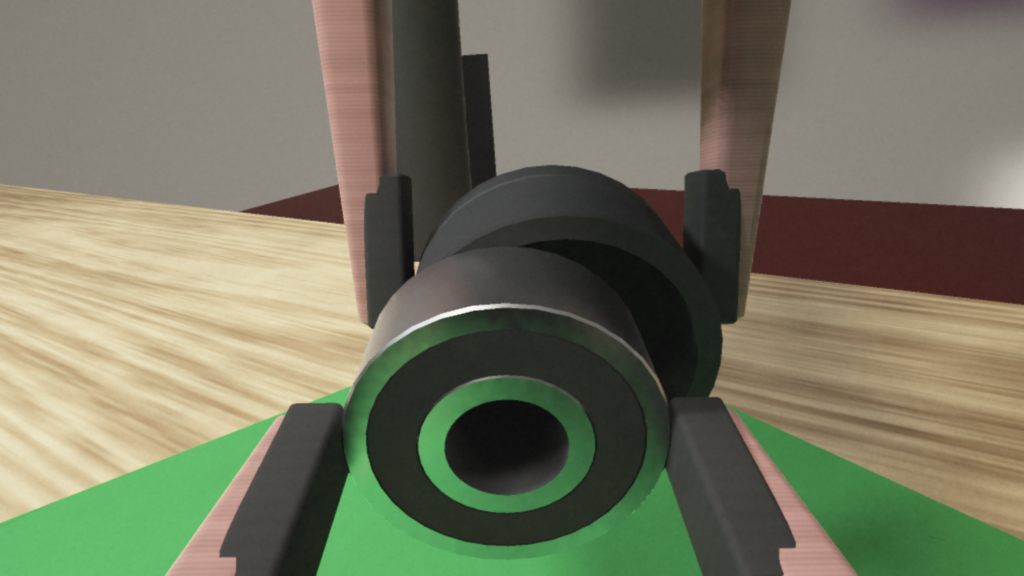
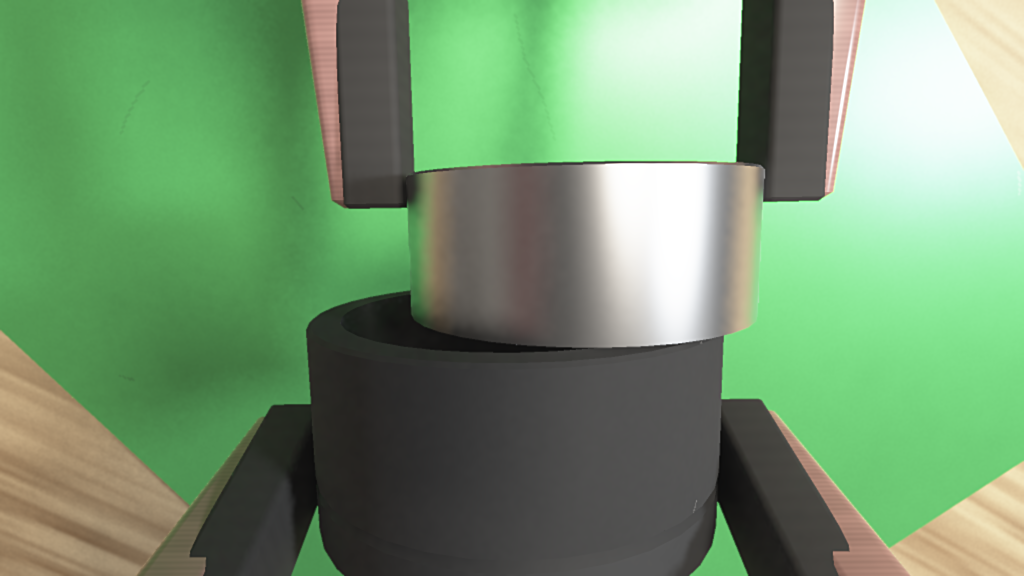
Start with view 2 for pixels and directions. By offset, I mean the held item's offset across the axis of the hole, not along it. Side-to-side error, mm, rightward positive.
7.6 mm
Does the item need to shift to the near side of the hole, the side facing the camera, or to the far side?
near
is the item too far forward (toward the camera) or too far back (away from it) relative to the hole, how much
too far back, 1.2 mm
